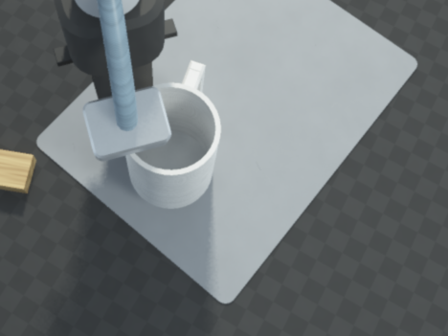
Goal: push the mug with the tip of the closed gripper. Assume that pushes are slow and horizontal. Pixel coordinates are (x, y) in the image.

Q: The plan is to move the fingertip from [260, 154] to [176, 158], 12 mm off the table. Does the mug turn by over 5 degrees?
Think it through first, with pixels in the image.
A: In the image, it goes mostly left.
The center of mass is at [173, 144]. Projected to the push's height, it's at [173, 156].
The push's line passes through the center of mass.
Pushing left, through the center of mass, slides it with almost no turn.
Answer: No
